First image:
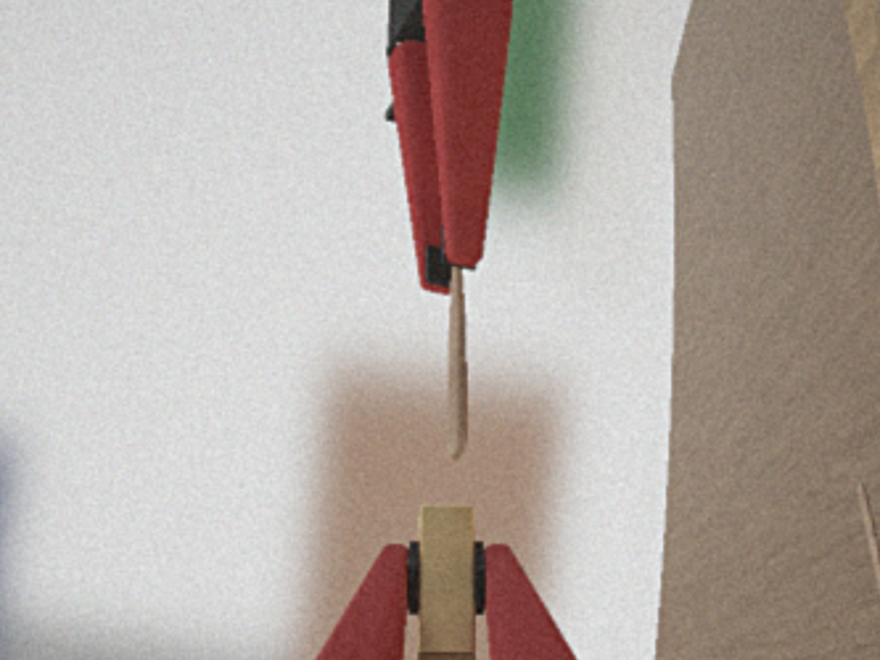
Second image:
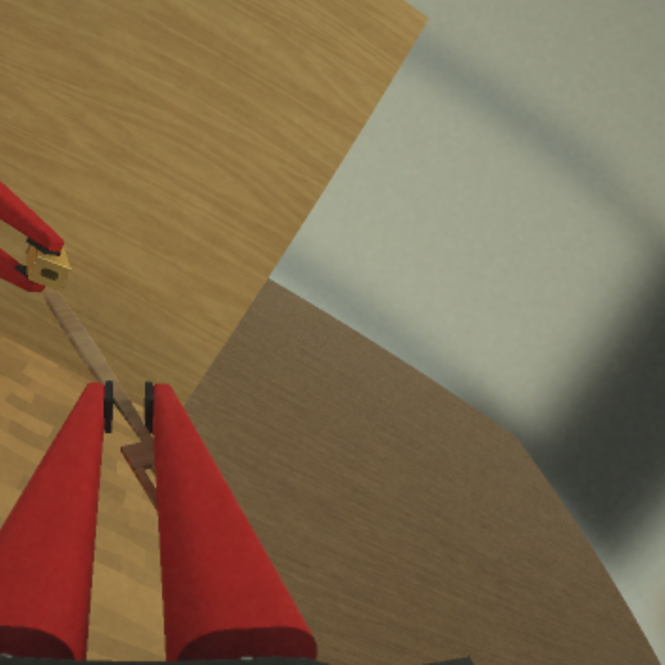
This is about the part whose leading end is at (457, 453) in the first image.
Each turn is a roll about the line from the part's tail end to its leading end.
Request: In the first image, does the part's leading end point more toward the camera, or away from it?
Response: toward
